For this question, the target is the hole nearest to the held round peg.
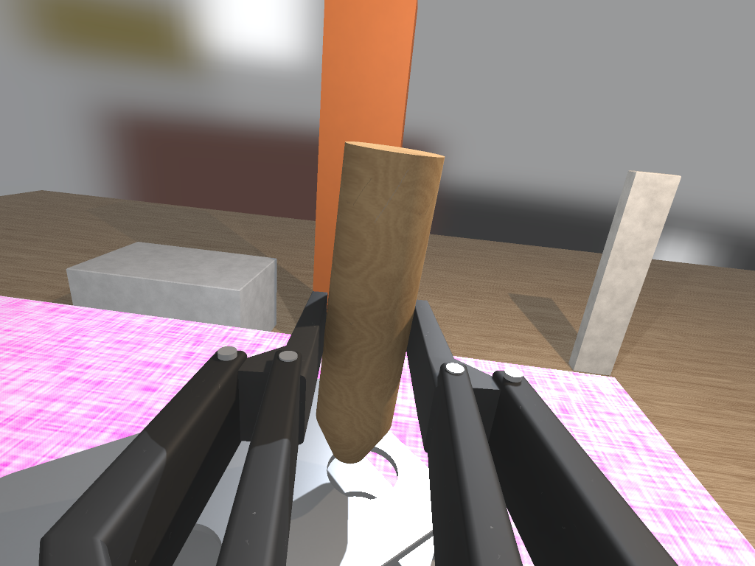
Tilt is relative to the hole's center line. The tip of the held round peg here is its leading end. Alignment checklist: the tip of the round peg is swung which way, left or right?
left

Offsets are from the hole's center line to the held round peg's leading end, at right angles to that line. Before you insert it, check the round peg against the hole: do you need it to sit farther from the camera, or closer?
Farther

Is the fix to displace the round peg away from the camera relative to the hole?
Yes

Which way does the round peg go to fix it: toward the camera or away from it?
Away from the camera, 3.1 mm.

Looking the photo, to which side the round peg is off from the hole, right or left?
Left
